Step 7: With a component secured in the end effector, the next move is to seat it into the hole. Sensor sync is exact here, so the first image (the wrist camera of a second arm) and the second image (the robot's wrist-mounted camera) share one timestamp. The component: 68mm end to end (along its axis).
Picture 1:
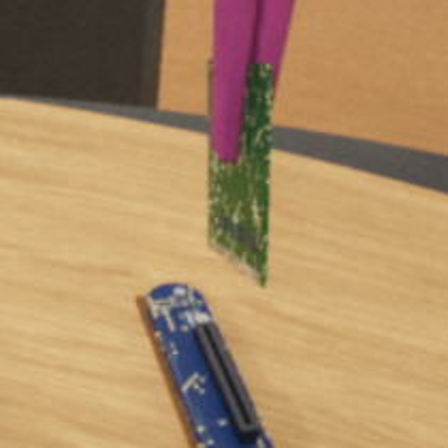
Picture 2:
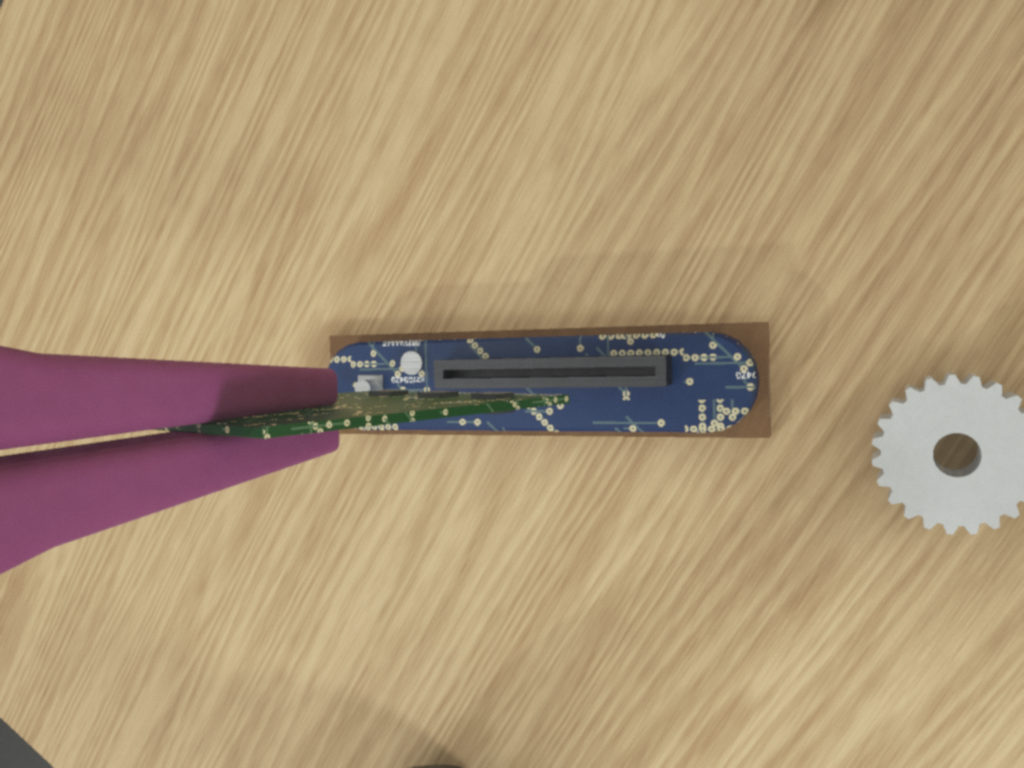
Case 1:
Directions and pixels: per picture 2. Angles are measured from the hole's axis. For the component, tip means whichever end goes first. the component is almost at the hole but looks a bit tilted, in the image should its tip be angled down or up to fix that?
its tip should be angled up.
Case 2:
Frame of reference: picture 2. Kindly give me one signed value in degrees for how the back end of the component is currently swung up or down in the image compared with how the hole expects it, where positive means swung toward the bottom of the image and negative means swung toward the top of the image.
-3°
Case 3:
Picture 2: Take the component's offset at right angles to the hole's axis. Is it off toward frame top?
No
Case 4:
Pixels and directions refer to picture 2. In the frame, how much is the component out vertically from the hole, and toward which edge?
2.2 mm, toward the bottom edge
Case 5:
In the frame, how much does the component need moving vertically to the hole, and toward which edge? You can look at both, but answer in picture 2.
2.2 mm, toward the top edge
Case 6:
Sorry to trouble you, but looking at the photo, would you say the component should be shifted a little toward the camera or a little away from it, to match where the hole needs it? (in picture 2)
toward
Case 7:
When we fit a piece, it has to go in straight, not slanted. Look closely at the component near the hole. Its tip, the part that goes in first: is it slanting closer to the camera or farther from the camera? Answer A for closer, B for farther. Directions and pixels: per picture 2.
A
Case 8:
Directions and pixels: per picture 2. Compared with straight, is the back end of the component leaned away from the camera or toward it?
Away from the camera
